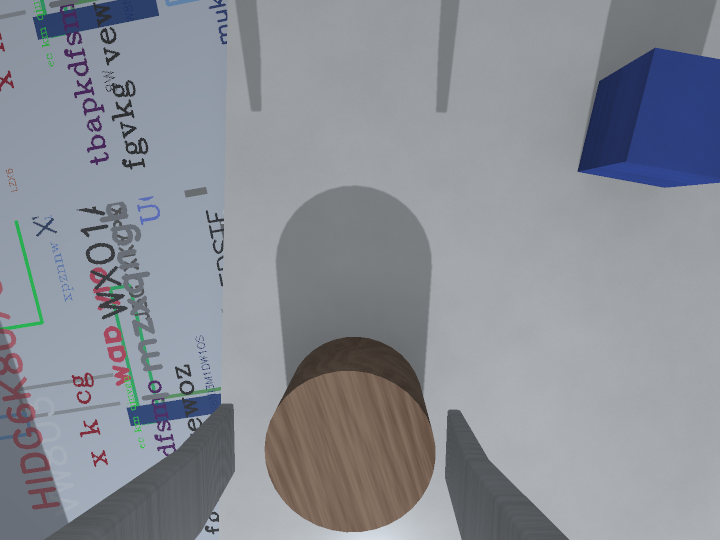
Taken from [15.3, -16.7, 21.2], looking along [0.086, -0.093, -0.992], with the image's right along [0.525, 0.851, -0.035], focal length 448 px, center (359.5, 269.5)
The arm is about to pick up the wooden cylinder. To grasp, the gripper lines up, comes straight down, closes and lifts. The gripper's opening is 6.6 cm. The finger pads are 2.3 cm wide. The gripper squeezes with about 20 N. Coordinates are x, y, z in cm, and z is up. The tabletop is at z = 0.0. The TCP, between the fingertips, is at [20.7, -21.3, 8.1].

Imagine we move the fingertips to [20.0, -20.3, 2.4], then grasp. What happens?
It slips out as the fingers close.

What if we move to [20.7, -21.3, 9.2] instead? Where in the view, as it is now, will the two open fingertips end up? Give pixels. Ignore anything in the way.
[221, 458] and [452, 465]

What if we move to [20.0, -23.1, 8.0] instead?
[177, 448] and [385, 454]
